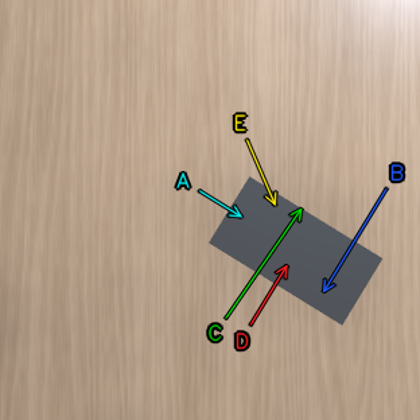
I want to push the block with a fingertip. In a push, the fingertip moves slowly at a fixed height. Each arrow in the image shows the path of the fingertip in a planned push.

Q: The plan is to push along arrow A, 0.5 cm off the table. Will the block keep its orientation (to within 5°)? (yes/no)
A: yes

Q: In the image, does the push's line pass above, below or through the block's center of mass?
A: Through it

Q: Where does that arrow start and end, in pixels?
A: From [199, 190] to [240, 216]
